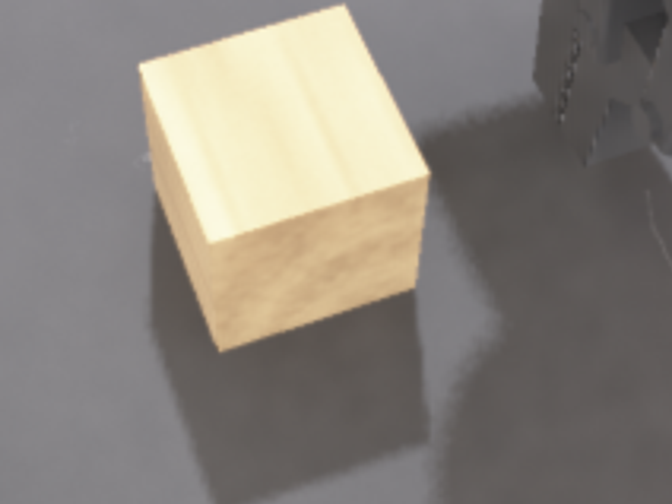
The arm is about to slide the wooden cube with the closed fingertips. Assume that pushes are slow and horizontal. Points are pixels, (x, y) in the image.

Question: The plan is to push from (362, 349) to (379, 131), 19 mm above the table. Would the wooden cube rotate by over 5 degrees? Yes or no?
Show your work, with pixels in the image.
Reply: In the image, it goes mostly up.
The center of mass is at (280, 179). Projected to the push's height, it's at (280, 157).
The push's line passes right of the center of mass.
Pushing up, right of the center of mass, turns it counterclockwise.
Answer: Yes
